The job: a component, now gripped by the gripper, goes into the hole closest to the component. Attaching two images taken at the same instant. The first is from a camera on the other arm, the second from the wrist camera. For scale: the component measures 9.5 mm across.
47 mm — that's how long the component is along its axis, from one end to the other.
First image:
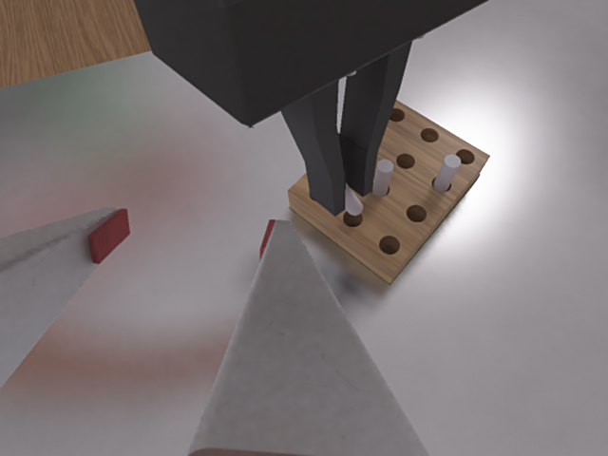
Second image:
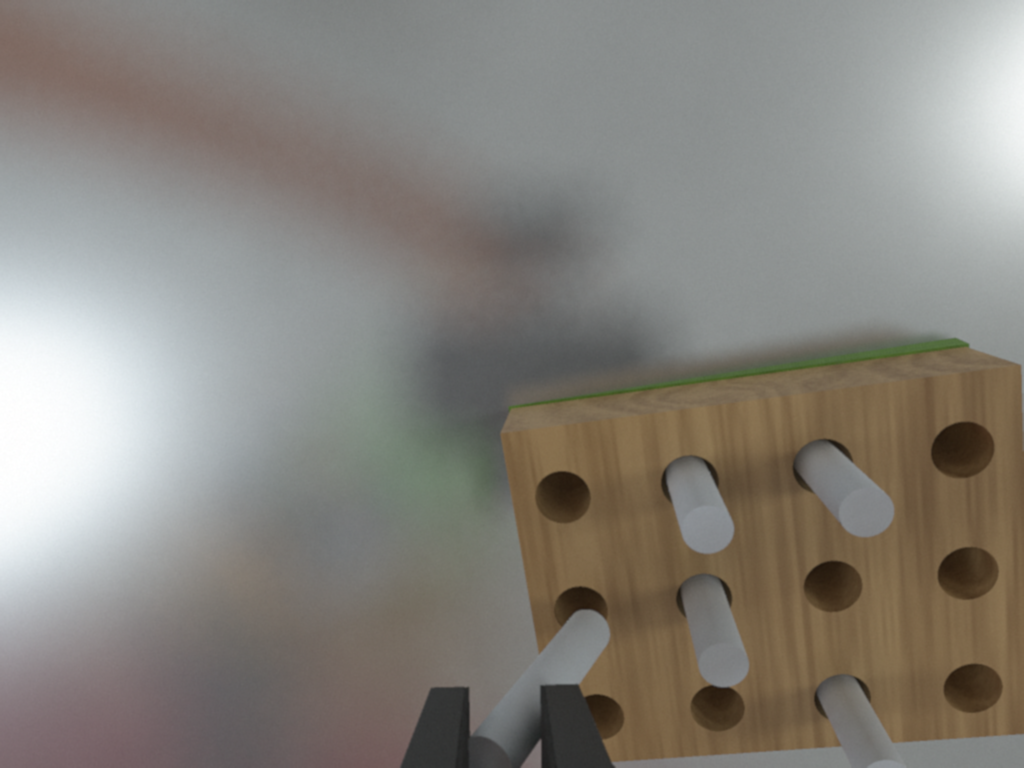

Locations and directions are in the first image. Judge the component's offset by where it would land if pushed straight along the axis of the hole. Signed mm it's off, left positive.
-0.8 mm
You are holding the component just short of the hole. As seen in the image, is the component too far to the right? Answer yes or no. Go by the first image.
Yes
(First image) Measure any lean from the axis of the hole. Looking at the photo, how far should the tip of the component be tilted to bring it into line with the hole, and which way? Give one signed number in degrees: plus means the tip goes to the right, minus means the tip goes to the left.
-14°
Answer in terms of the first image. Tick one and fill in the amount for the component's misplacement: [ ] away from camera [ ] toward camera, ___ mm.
Away from camera, 2.4 mm
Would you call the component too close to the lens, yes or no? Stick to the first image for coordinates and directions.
No
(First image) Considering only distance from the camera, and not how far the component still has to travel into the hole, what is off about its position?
It is too far from the camera
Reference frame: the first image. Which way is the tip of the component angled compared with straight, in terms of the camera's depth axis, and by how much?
Away from the camera, 16°
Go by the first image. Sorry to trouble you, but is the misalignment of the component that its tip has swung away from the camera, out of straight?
Yes
